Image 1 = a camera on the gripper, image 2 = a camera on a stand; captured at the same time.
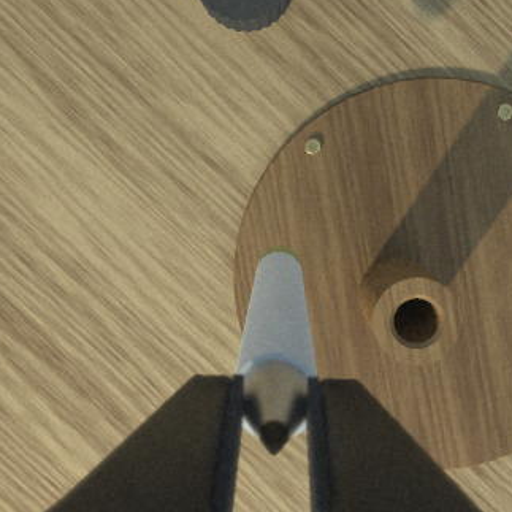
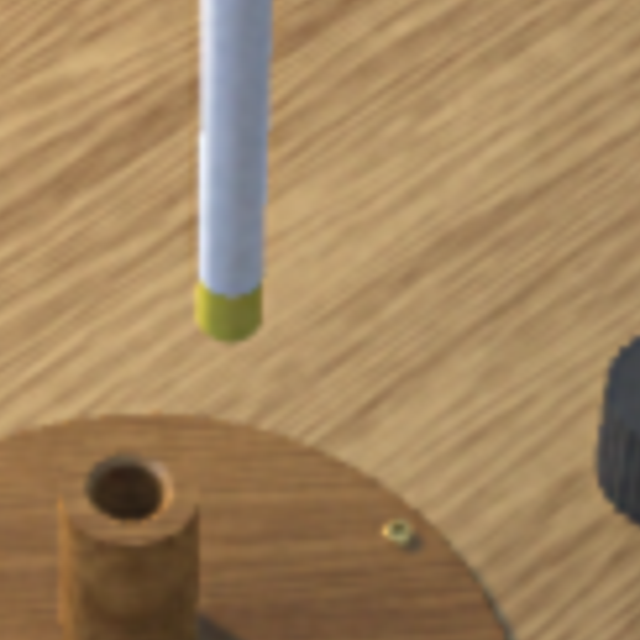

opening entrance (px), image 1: (417, 321)
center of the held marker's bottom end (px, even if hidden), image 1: (279, 266)
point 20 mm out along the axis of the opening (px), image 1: (429, 337)
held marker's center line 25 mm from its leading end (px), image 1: (278, 280)
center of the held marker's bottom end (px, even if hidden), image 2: (229, 322)
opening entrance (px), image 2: (129, 488)
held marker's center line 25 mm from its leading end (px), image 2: (231, 234)
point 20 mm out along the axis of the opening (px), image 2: (128, 418)
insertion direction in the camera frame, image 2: [0.06, 0.77, 0.64]
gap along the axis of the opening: 1.9 mm
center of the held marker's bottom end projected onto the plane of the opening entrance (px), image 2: (229, 328)
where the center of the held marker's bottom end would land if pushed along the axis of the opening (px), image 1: (279, 265)
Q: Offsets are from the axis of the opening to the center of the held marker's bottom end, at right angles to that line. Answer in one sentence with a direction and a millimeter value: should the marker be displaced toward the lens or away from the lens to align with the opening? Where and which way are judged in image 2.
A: It should be displaced 39.9 mm toward the lens.
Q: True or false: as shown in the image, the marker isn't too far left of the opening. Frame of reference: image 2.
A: True
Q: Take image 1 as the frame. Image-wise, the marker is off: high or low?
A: High
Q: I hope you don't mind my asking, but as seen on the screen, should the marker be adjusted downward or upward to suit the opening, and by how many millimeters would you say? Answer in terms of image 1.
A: Downward, 16.7 mm
